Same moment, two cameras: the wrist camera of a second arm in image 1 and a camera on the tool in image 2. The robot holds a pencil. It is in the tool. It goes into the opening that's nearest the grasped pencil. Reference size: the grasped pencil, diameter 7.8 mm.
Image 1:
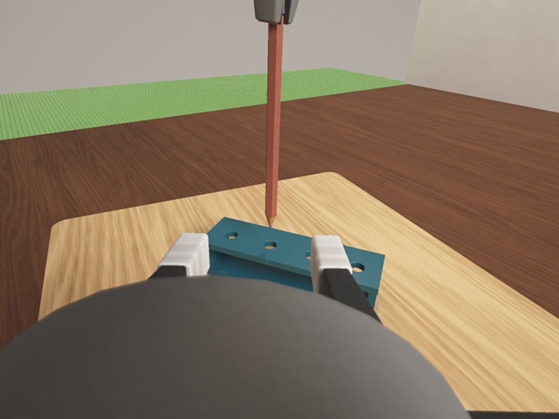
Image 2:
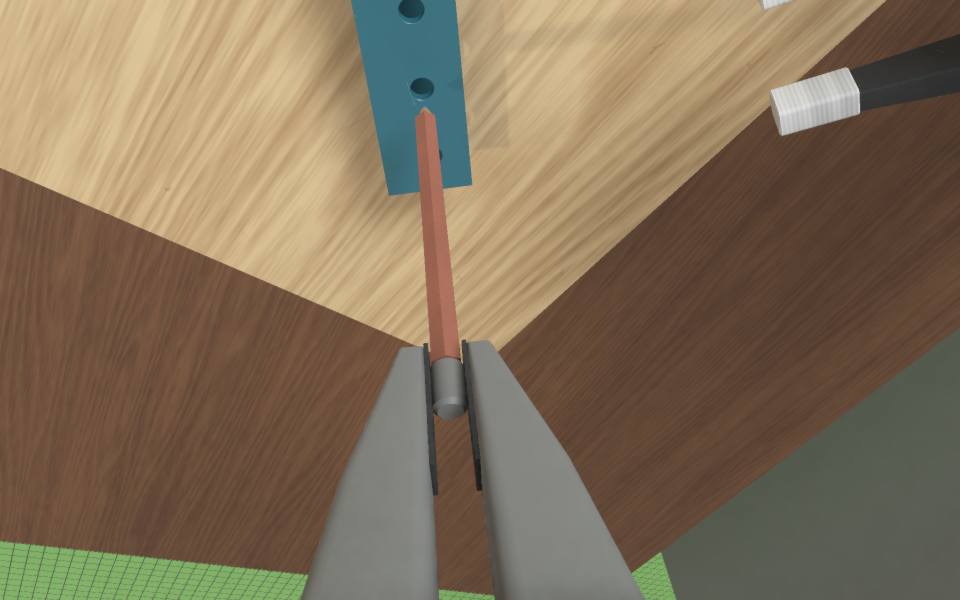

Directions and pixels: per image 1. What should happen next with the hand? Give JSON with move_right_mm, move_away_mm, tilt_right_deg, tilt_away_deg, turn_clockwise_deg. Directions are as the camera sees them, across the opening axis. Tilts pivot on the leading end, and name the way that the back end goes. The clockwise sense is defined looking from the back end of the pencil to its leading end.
{"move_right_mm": -0.1, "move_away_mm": 0.0, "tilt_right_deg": 0, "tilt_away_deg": -1, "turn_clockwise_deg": 0}
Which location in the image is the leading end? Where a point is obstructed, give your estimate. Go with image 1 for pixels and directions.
(270, 228)
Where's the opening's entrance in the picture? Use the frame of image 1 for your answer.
(269, 244)
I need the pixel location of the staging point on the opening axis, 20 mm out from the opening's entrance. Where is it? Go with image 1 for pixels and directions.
(270, 218)
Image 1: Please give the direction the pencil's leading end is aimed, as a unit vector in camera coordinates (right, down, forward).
[-0.03, 0.88, 0.47]
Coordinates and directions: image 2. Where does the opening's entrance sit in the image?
(422, 89)
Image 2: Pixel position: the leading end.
(424, 106)
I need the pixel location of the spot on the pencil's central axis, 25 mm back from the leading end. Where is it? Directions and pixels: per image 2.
(427, 145)
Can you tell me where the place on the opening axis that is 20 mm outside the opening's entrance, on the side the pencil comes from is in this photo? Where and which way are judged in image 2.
(425, 117)
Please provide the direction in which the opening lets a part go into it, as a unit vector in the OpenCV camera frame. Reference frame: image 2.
[-0.12, -0.69, 0.71]
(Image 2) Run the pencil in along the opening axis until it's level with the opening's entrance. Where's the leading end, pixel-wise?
(422, 89)
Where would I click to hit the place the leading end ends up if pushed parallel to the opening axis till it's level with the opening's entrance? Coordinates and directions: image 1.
(270, 244)
